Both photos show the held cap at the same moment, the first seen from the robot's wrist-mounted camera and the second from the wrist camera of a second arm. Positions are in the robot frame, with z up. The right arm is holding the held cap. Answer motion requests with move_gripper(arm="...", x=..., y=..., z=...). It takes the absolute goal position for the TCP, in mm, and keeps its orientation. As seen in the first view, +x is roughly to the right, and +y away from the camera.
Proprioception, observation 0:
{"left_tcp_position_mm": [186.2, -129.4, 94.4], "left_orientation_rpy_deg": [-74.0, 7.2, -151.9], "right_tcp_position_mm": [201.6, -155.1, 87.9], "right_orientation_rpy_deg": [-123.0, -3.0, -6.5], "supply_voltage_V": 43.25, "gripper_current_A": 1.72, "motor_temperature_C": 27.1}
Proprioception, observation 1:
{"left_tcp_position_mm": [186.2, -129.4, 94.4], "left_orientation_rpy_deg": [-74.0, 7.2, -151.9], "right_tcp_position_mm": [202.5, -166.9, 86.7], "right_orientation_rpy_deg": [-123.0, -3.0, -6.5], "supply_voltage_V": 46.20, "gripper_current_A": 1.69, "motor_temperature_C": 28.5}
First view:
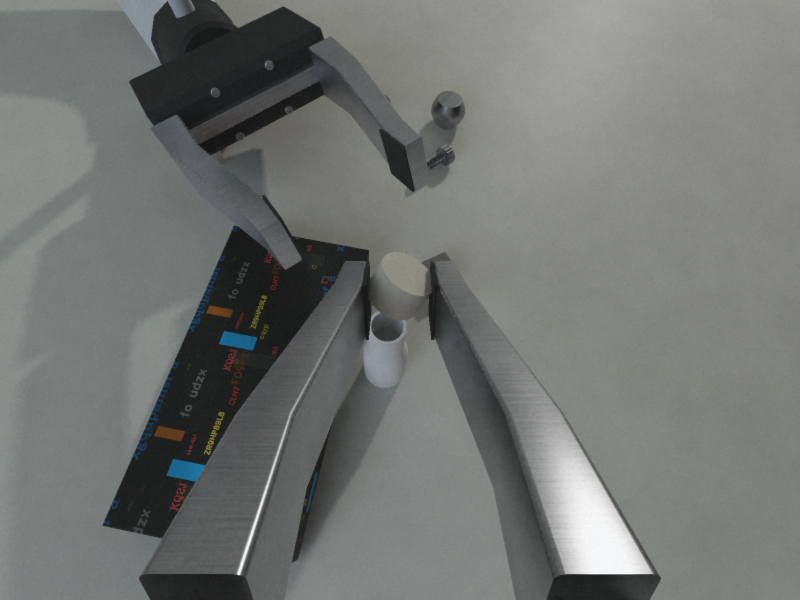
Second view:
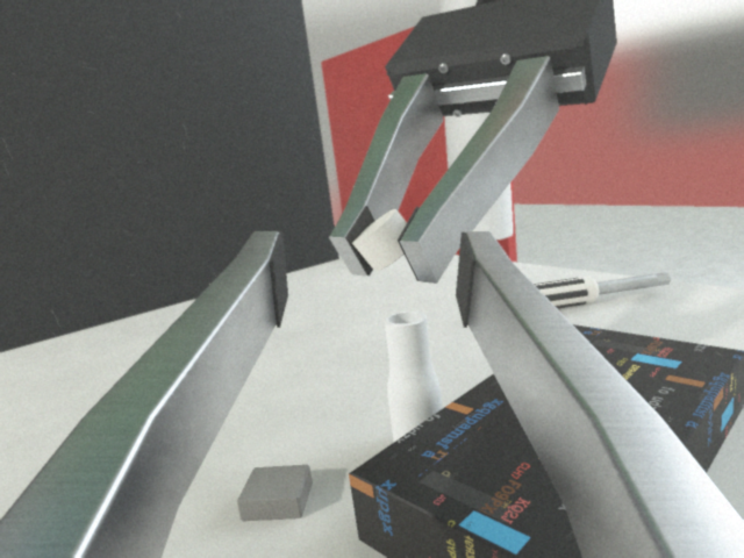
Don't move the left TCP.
move_gripper(arm="left", x=186.2, y=-129.4, z=94.4)
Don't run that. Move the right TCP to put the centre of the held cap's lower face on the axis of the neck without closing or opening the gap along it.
move_gripper(arm="right", x=201.7, y=-166.8, z=86.7)
